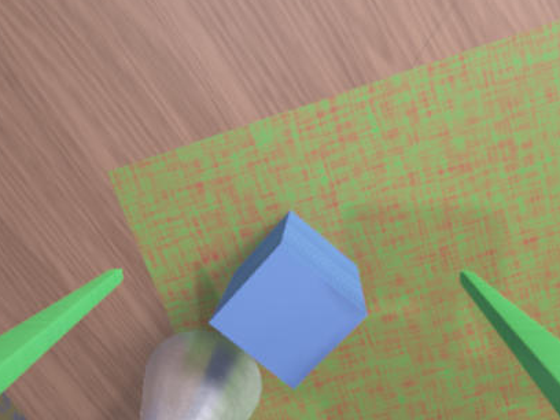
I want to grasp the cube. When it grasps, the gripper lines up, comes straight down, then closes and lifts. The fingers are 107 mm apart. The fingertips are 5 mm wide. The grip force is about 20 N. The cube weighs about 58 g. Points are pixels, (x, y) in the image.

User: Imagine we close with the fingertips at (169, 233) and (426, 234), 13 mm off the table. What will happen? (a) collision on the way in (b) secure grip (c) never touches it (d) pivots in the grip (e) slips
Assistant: e
